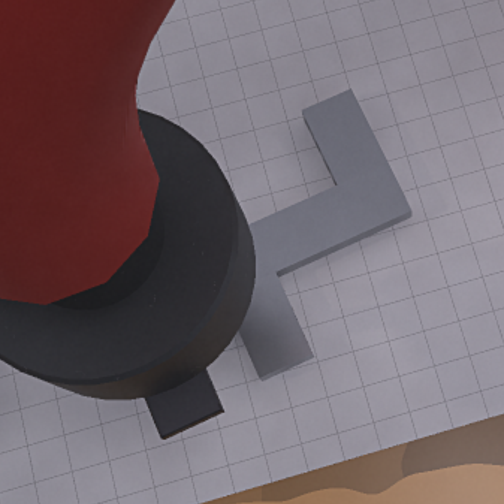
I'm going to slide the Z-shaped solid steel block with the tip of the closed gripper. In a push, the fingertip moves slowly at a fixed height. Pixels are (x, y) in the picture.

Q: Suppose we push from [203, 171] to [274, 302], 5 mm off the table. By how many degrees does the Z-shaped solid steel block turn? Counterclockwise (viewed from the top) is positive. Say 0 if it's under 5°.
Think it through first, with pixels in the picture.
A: In the picture, it goes mostly down.
The center of mass is at [307, 231].
The push's line passes left of the center of mass.
Pushing down, left of the center of mass, turns it counterclockwise.
Answer: 32
